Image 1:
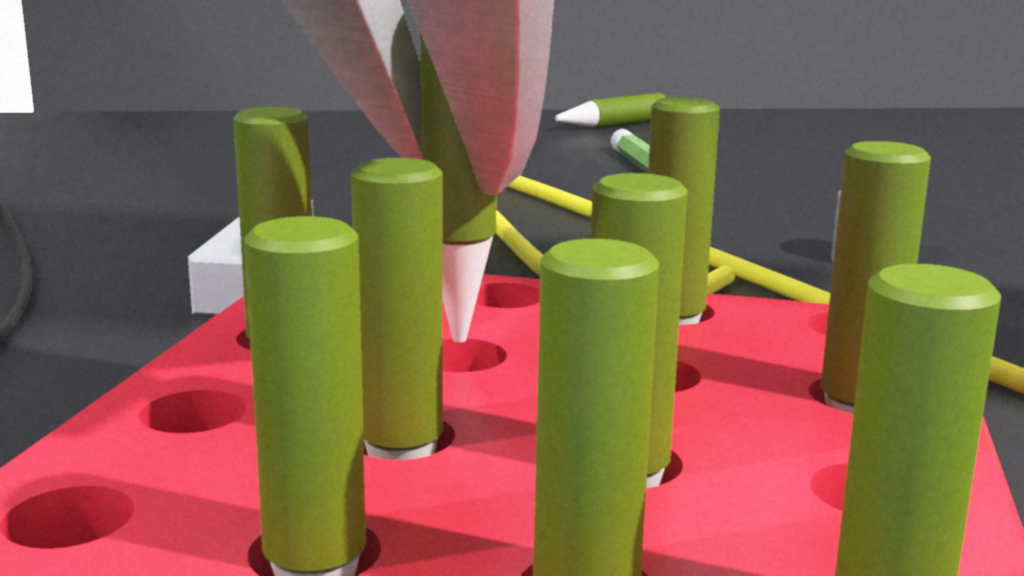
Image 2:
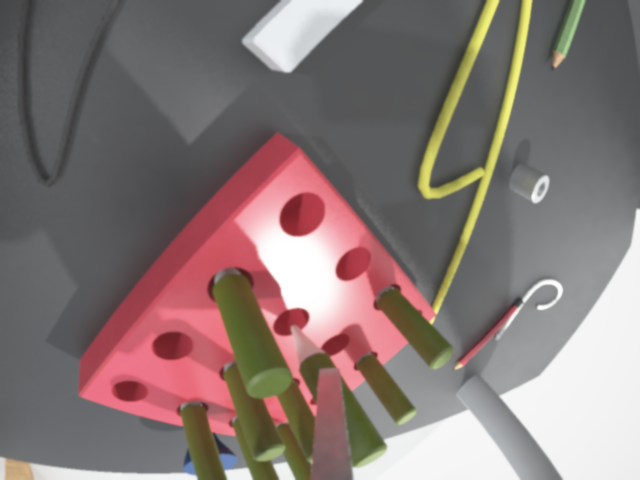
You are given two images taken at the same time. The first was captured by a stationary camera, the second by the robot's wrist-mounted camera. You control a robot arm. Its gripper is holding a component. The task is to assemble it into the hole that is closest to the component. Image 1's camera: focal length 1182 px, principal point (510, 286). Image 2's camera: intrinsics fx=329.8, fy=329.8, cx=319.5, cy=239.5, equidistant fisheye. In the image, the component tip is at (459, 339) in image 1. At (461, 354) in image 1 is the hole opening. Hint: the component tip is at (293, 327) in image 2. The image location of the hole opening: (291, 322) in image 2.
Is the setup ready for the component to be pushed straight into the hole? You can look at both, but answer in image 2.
Yes. It's lined up and straight, so guide it straight in.

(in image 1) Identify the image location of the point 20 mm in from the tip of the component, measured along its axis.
(459, 232)

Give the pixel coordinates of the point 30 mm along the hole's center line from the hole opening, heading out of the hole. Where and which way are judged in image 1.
(461, 191)

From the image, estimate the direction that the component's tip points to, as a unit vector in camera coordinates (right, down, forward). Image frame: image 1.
[-0.01, 0.95, 0.32]

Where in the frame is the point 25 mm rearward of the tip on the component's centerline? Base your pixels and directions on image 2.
(320, 374)

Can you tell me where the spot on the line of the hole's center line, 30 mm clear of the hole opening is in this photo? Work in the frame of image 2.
(323, 378)

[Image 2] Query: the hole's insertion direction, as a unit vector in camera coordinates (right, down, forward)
[-0.43, -0.51, 0.75]

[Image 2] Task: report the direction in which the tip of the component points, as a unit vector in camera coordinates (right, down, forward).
[-0.43, -0.51, 0.75]

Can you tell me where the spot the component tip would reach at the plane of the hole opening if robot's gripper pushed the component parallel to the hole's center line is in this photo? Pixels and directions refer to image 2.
(291, 322)

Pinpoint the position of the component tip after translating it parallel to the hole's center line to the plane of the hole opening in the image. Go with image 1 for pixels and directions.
(459, 354)

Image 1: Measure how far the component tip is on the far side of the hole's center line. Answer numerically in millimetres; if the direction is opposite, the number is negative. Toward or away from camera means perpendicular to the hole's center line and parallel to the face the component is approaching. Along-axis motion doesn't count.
-0.1
